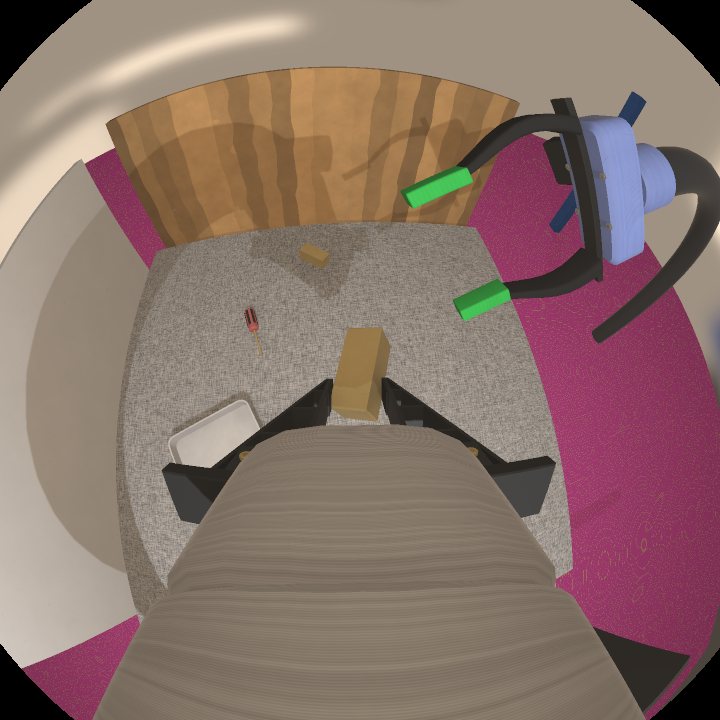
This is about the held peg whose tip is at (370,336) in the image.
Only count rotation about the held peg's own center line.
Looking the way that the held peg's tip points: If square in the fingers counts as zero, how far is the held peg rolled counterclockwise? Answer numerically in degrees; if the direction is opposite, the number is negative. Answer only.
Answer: 19
